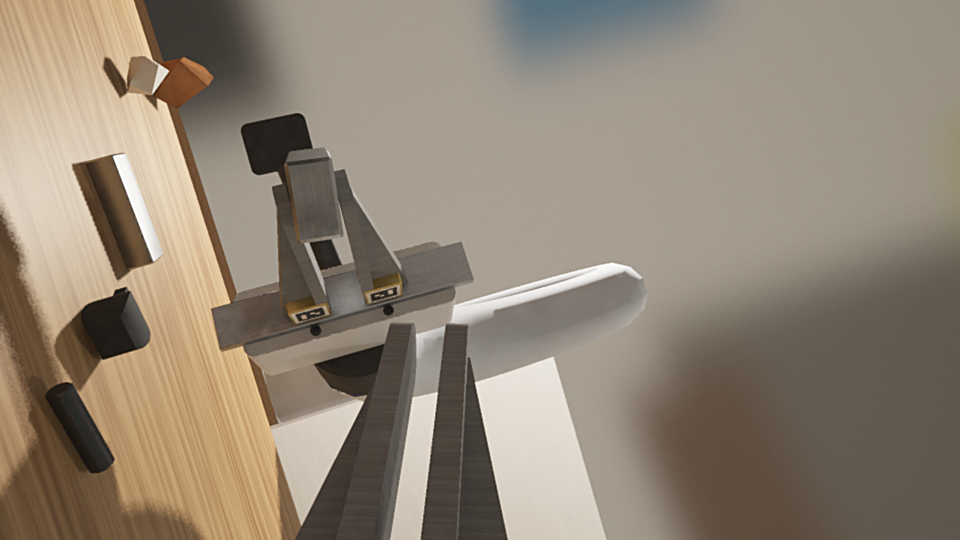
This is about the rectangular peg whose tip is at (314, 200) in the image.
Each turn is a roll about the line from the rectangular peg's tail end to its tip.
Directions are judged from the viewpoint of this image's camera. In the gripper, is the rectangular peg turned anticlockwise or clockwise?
Clockwise
